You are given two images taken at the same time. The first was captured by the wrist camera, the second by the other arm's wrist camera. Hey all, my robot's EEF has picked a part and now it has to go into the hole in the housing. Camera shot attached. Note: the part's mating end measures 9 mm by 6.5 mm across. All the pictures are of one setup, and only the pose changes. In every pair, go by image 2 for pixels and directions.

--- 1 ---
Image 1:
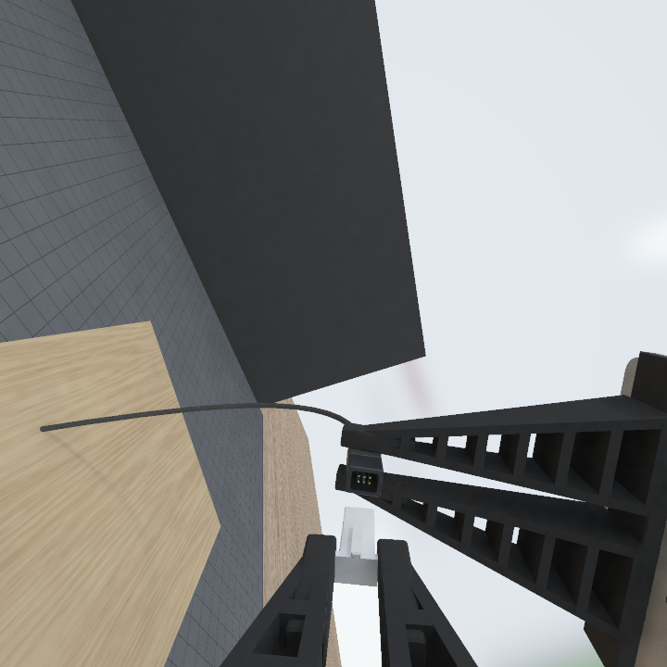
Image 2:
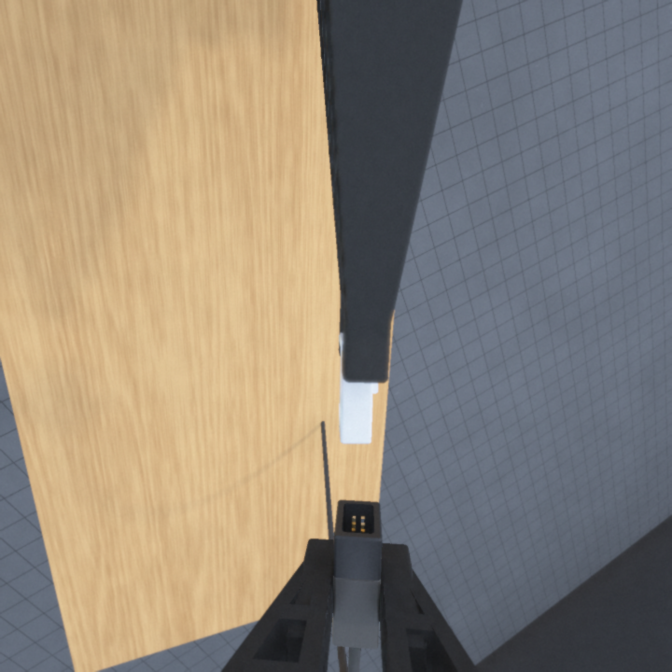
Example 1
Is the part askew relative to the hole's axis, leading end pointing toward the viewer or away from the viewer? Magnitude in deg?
3° toward

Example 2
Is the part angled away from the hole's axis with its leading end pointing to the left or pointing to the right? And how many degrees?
0°

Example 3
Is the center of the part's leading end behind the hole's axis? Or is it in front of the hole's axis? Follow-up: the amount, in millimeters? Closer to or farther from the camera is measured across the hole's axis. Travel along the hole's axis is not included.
1.9 mm behind

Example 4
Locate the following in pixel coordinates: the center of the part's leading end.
(354, 435)

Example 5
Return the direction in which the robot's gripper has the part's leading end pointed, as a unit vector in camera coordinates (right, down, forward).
[-0.02, 0.99, 0.13]

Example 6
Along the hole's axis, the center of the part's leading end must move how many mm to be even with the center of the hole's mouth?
18.9 mm

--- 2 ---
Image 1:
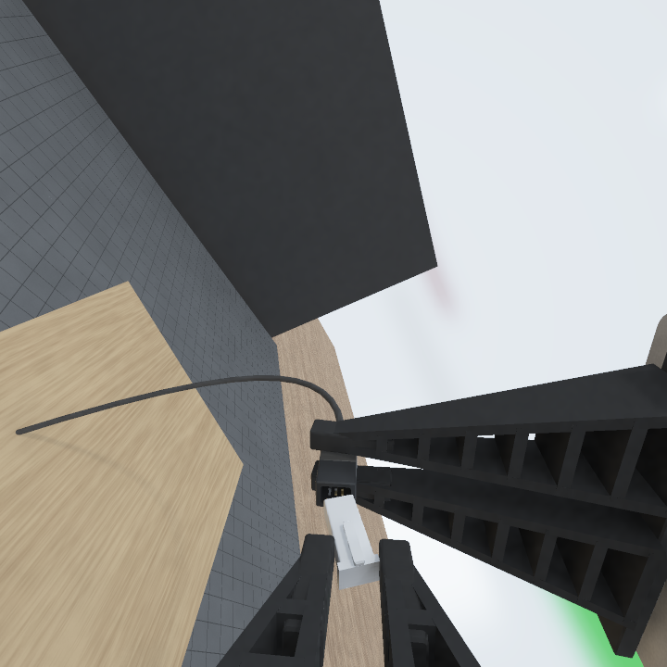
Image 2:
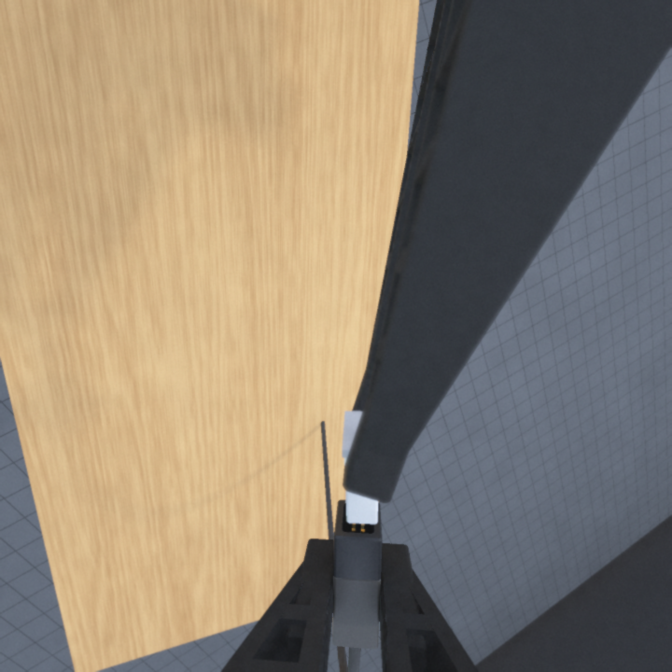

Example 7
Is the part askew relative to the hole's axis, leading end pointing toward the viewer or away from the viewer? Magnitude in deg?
18° away

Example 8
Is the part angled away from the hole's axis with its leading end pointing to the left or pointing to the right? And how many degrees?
1° right

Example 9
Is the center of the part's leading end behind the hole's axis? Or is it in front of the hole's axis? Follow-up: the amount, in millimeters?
1.1 mm in front

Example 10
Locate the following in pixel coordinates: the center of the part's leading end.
(362, 505)

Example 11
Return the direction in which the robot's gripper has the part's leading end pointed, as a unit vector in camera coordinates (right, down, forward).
[0.04, 0.88, 0.47]

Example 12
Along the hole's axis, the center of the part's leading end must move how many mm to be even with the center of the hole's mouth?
4.0 mm
